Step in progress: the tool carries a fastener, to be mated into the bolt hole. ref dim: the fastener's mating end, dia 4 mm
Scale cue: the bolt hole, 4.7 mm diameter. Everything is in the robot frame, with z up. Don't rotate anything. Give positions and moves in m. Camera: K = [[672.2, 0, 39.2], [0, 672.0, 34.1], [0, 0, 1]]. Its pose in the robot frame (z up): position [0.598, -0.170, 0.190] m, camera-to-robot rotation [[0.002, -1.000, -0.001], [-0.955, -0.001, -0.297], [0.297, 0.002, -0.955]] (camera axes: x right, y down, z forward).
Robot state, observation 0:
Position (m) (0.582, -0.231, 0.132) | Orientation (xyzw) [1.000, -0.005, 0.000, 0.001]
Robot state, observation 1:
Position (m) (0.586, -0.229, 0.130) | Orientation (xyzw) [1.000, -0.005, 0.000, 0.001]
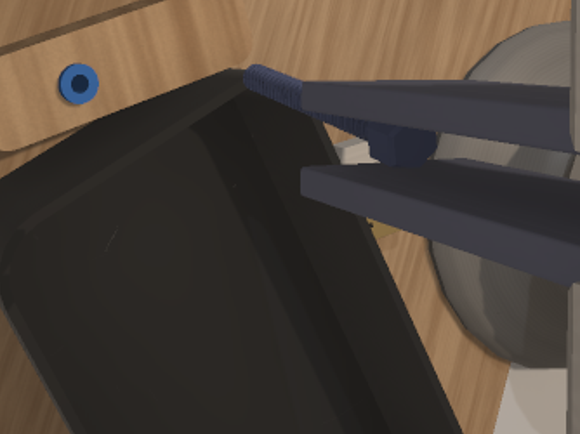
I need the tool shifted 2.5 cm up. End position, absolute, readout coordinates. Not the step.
(0.586, -0.229, 0.155)
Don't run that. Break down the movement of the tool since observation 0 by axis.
(0.004, 0.002, -0.002)
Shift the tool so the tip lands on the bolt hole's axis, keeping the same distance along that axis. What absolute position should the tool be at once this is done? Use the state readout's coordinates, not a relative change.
(0.580, -0.228, 0.130)
